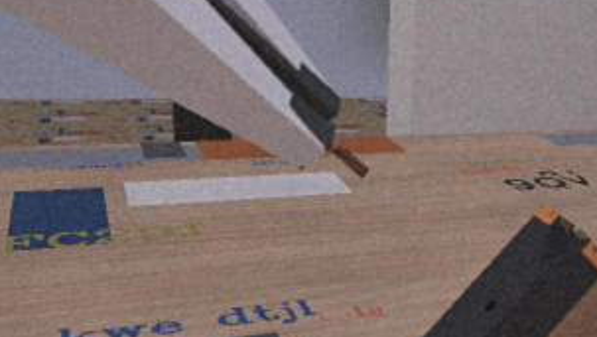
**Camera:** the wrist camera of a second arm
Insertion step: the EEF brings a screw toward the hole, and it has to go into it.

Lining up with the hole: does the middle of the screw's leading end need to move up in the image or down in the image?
Down
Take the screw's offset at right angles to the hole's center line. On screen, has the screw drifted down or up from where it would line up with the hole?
Up
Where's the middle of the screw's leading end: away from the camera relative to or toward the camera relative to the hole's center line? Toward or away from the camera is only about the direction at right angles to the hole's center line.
Away
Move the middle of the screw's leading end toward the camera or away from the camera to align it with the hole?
Toward
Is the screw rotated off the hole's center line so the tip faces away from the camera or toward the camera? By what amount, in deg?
0°
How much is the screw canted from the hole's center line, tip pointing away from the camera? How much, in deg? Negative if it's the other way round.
0
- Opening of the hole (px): (490, 305)
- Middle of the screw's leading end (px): (364, 173)
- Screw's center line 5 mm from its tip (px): (348, 159)
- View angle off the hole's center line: 56°
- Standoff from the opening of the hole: 43.3 mm
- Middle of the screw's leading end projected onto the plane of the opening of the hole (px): (486, 281)
